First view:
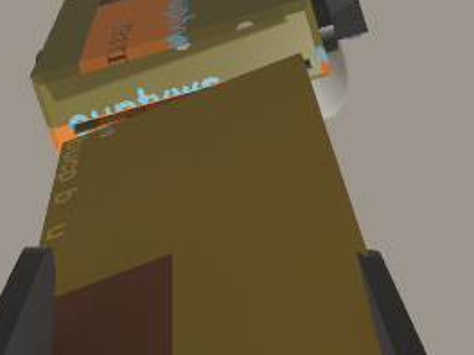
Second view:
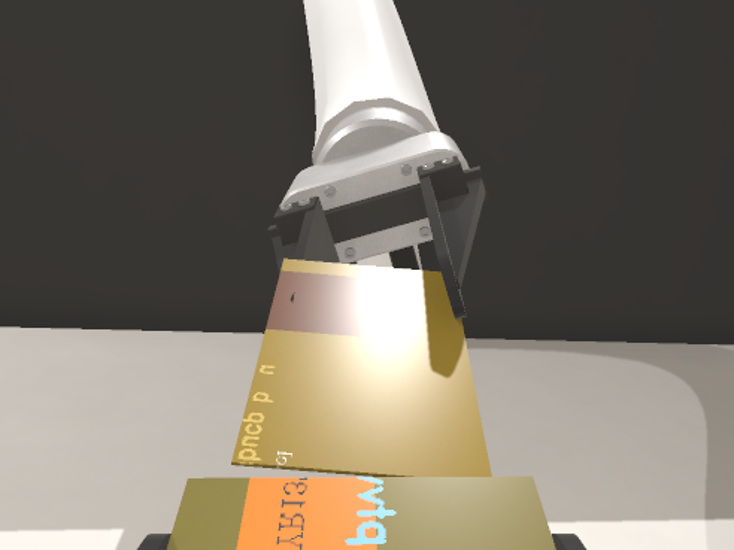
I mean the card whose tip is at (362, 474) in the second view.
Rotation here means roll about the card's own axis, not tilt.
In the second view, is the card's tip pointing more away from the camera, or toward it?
Toward

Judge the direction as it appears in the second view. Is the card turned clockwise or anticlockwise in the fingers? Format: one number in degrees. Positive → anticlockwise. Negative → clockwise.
-21.8

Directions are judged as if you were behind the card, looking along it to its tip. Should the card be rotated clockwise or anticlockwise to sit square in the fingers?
Clockwise

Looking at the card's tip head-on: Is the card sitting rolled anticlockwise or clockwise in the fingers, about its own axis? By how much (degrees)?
Clockwise, 21.8°

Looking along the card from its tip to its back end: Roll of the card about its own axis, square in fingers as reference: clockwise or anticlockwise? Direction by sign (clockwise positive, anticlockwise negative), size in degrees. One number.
21.8
